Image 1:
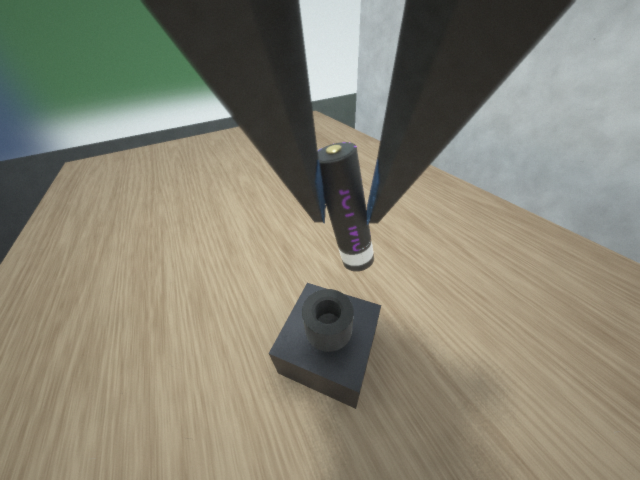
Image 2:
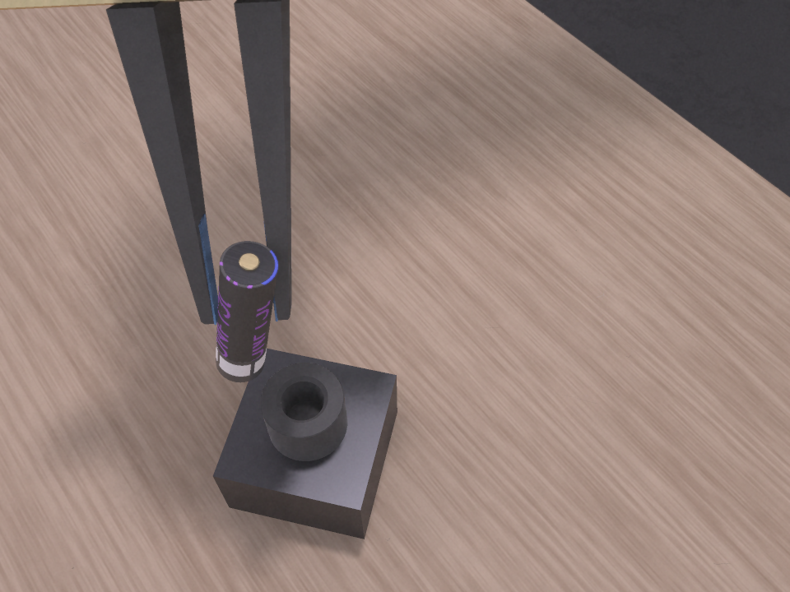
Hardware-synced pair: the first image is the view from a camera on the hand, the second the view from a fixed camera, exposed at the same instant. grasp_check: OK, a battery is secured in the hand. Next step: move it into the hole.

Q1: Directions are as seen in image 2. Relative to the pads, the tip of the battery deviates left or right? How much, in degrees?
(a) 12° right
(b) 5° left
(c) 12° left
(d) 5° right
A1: c
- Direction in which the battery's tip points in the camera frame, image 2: [-0.20, 0.54, 0.82]
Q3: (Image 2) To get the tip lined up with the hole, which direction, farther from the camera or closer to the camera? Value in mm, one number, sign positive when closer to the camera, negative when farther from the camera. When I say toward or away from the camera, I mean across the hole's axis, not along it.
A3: -1
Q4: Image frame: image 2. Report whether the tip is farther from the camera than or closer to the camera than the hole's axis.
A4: Closer
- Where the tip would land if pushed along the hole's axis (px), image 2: [258, 414]
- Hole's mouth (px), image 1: [327, 310]
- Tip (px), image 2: [240, 361]
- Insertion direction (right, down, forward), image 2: [0.01, 0.55, 0.84]
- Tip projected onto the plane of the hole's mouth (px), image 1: [354, 304]
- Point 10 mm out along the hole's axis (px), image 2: [299, 388]
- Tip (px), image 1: [358, 259]
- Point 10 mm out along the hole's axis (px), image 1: [327, 302]
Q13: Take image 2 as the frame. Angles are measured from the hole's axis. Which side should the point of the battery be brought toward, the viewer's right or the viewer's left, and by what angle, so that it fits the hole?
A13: The viewer's right, 11°
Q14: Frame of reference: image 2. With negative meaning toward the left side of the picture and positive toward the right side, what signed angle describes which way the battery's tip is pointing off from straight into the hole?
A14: -11°
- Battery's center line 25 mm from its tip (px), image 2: [243, 327]
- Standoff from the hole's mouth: 46 mm
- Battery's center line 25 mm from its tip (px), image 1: [350, 226]
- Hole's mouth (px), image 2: [302, 398]
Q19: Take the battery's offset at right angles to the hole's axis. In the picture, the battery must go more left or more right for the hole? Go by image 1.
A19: More left
